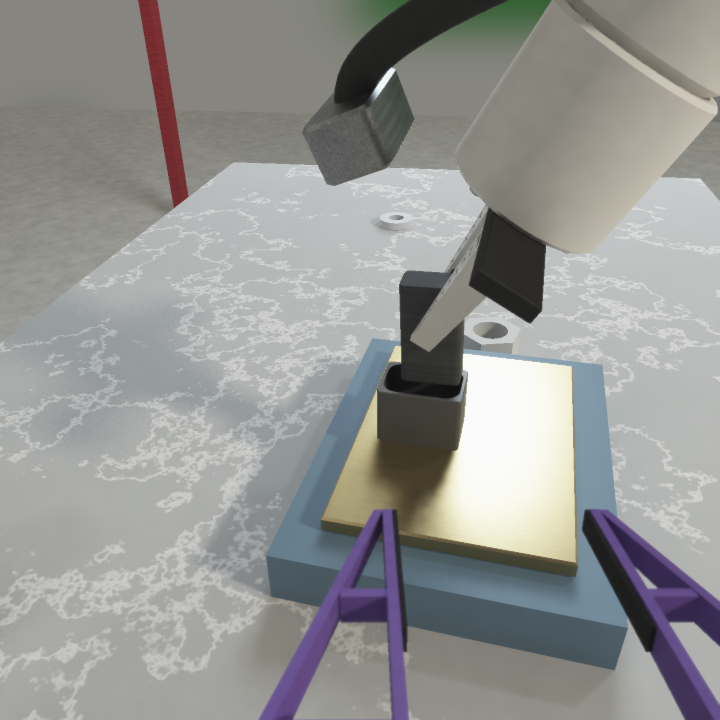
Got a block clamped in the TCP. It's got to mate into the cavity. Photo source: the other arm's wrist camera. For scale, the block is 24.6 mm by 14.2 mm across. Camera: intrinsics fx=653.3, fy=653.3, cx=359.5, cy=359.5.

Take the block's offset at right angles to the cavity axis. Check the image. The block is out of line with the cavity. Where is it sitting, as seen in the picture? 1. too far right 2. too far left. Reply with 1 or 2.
1
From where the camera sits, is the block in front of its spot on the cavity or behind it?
behind
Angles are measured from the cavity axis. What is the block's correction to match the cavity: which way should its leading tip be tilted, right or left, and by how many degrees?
Left, 2.1 degrees
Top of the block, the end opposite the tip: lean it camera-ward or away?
Away
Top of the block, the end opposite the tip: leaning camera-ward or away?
Camera-ward
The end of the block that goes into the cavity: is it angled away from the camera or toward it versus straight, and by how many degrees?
Away from the camera, 2.5°
